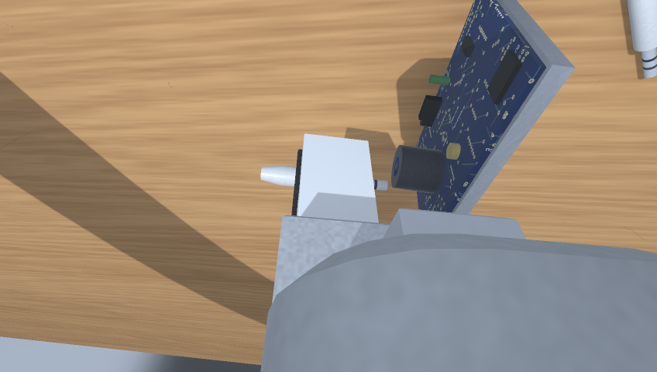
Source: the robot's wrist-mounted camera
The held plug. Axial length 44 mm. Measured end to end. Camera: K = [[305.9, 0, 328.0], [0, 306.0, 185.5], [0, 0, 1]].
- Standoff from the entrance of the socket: 3.4 mm
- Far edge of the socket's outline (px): (395,166)
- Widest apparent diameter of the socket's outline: 10 px
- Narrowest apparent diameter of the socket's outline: 2 px
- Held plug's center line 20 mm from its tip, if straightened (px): (331,178)
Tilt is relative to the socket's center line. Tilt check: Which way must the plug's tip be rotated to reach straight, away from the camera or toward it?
The tip must be rotated 7° toward the camera.
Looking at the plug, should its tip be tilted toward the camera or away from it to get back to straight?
toward
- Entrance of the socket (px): (396,166)
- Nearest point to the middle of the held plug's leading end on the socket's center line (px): (387,165)
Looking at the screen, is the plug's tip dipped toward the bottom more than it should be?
No
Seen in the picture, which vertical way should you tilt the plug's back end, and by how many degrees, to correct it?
Up, 2°
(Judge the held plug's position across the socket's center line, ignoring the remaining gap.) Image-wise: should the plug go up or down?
Up
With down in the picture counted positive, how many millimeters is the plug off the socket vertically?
7.5 mm
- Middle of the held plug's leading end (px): (387,186)
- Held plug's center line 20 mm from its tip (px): (331,180)
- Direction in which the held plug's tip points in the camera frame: [0.99, 0.10, 0.11]
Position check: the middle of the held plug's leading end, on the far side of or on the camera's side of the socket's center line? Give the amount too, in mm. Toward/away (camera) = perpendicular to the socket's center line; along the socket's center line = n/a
6.5 mm to the camera's side
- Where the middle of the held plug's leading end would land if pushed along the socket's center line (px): (397,187)
